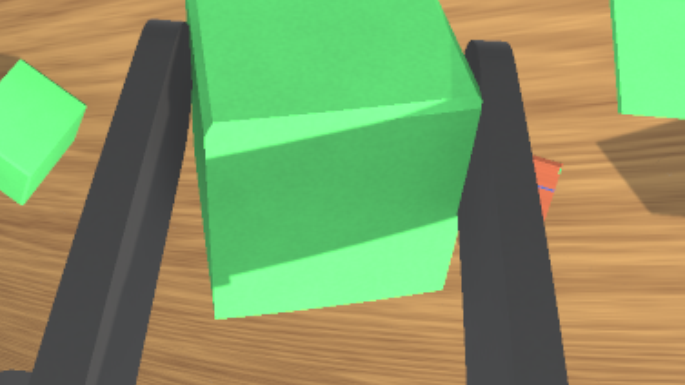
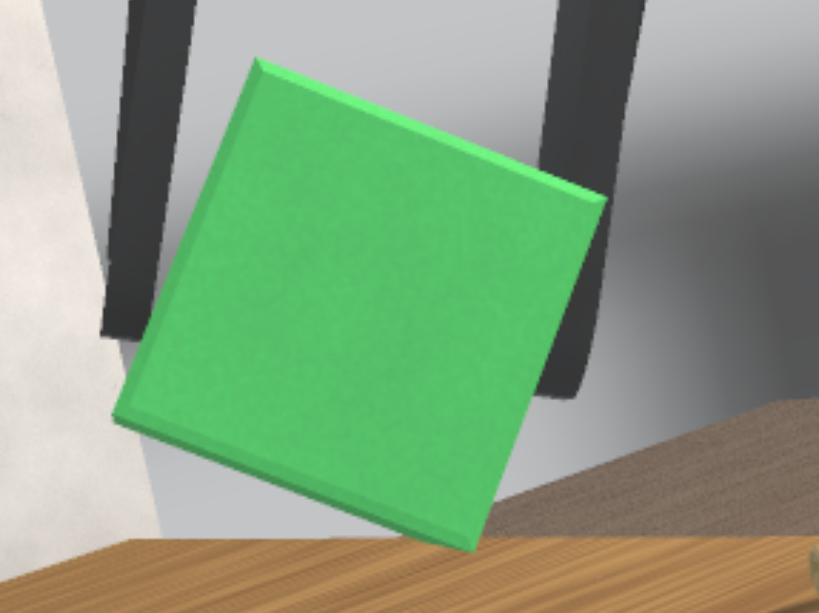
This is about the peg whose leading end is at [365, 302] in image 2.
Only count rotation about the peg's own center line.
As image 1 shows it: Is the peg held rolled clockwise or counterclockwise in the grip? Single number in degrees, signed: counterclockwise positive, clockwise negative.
14
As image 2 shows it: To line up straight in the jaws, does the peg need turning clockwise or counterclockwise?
Counterclockwise
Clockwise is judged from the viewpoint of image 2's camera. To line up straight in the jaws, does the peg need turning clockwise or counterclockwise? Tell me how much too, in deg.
Counterclockwise, 14°
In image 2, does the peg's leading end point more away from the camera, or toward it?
Toward
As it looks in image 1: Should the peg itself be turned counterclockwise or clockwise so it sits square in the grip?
Clockwise
